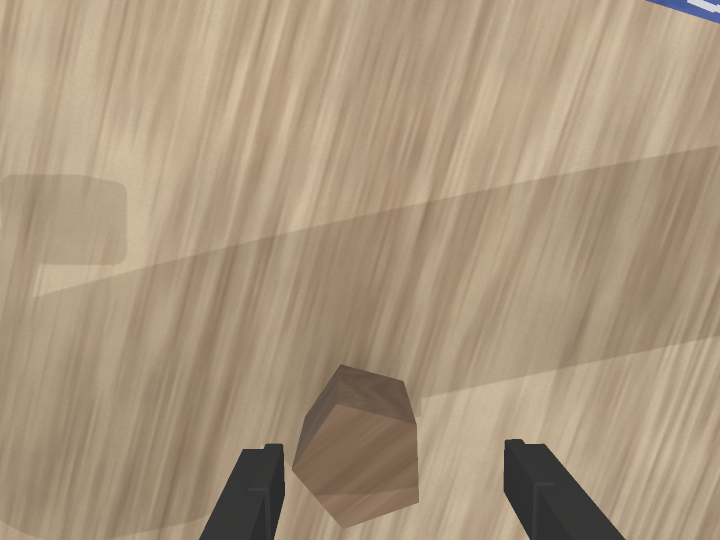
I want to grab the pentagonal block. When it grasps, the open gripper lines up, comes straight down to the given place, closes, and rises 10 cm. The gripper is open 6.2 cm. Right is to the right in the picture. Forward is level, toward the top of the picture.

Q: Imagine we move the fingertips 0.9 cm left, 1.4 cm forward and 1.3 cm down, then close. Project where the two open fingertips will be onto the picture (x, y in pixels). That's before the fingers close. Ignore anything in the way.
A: (261, 402) and (461, 398)

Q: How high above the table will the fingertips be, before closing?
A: 4.2 cm

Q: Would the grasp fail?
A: Yes.
